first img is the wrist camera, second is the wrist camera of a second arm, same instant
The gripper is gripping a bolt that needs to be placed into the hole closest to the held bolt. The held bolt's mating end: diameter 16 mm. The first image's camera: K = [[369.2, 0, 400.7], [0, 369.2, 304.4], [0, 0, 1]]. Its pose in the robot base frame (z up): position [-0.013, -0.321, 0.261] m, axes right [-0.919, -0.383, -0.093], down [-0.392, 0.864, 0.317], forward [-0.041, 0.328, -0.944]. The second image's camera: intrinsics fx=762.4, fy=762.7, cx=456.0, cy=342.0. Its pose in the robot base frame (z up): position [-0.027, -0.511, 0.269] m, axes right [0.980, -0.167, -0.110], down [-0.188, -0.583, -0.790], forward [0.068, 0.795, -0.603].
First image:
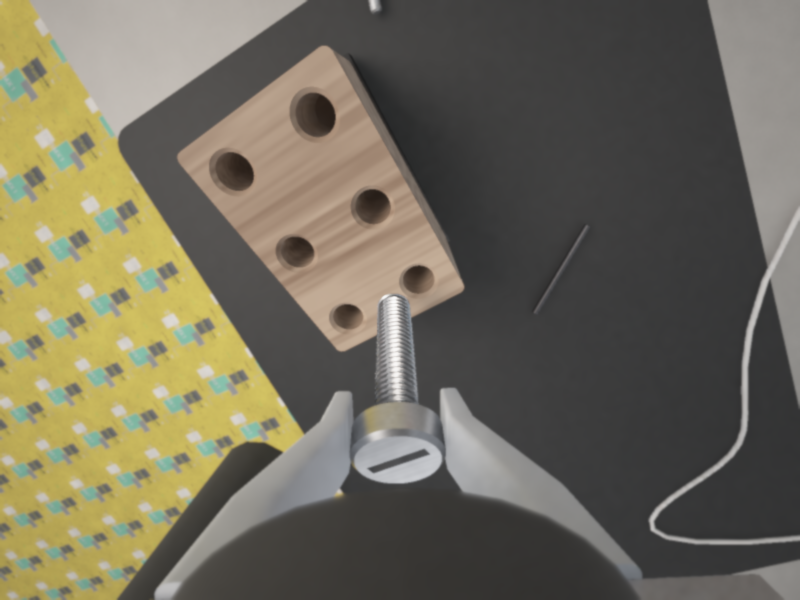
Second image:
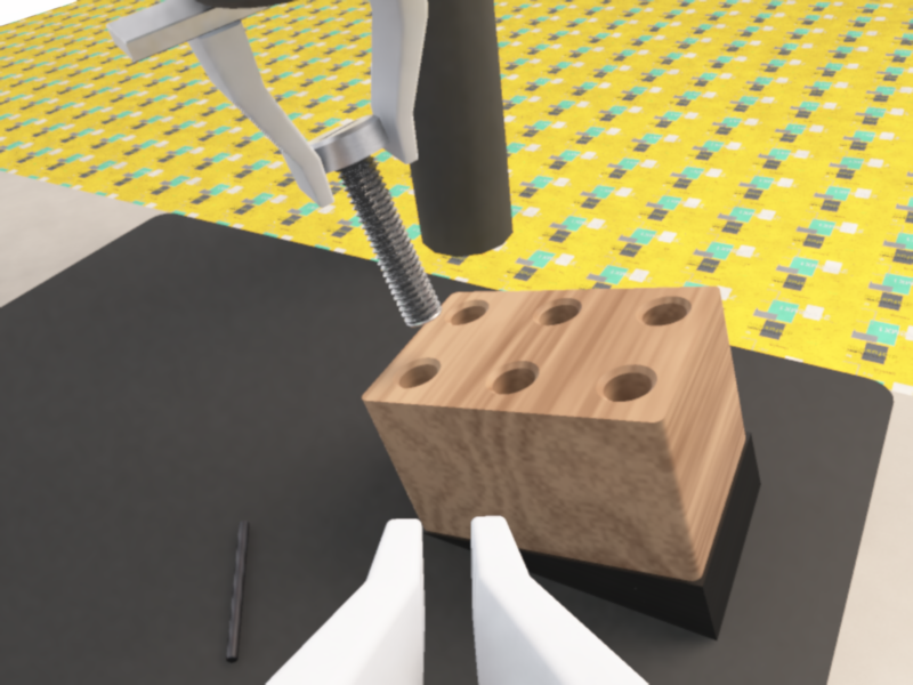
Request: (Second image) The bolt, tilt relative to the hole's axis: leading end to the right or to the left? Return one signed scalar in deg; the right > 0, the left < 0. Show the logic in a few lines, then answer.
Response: Leading end at (424, 317)
50 mm back along its center line: (372, 203)
If it were straight, that would be at (379, 204)
The difference has a component of 6.1 px to the left
At about 2.69 px/mm, that's 6.1 / 2.69 = 2.3 mm
Its tail end leans asin(2.3 / 50) = 3° that way, so its leading end points to the right
So: 3
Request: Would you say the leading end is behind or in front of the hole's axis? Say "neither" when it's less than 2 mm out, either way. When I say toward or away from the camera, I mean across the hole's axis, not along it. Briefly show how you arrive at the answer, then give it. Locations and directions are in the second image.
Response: The second image: leading end at (424, 317), hole at (416, 372)
The first image: leading end at (393, 305), hole at (418, 281)
Let g be the gap along the axis, d the offset away from the second image's camera, and s the offset to the right in the second image
s ≈ 11.4 mm
In the second image it looks 19.0 mm out along the axis: 0.87 g + 0.5 d - 0.01 s = 19.0
In the first image it looks 9.7 mm out along the axis: 0.45 g + 0.8 d - 0.39 s = 9.7
Solving: g = 17.4 mm, d = 7.9 mm
So: Behind
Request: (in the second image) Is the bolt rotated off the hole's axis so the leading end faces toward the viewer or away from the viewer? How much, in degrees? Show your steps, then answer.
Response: If it were straight, the bolt would be seen about 64° from end-on
It's seen about 71° from end-on
Its tail end leans 71 - 64 = 7° away from the viewer, so its leading end points toward the viewer
So: Toward, 7°
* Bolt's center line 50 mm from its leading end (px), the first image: (396, 387)
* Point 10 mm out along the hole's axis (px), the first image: (420, 290)
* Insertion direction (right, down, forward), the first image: [-0.03, -0.50, 0.86]
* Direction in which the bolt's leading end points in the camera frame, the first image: [-0.03, -0.61, 0.79]
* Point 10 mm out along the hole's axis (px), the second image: (408, 352)
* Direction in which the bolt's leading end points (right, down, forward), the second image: [0.38, 0.85, 0.38]
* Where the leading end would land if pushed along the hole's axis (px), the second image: (439, 353)
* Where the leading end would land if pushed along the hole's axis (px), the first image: (393, 288)
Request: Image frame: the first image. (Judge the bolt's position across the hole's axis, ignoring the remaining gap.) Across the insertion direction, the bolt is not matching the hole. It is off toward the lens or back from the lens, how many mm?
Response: Back from the lens, 2.9 mm.
